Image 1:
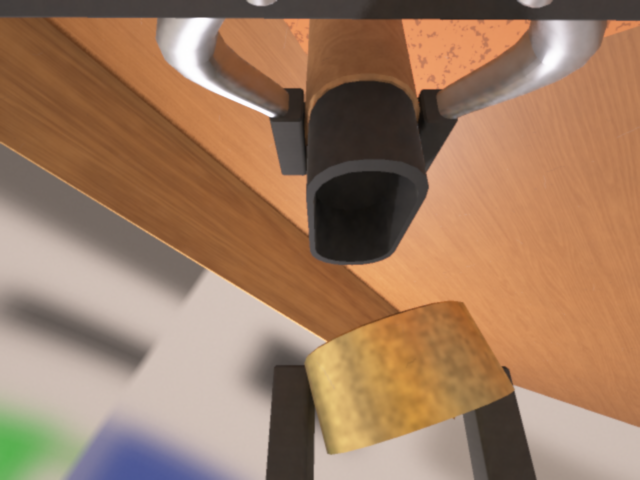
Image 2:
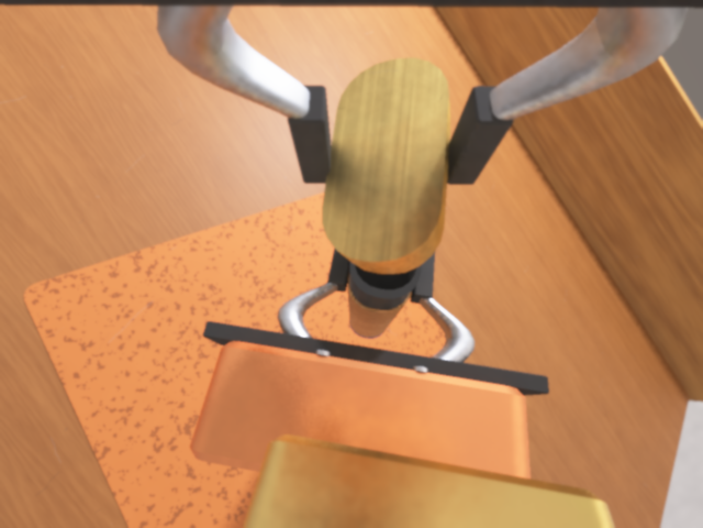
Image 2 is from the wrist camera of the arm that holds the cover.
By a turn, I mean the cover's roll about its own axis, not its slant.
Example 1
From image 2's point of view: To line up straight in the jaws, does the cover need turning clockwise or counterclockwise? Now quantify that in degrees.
7° counterclockwise
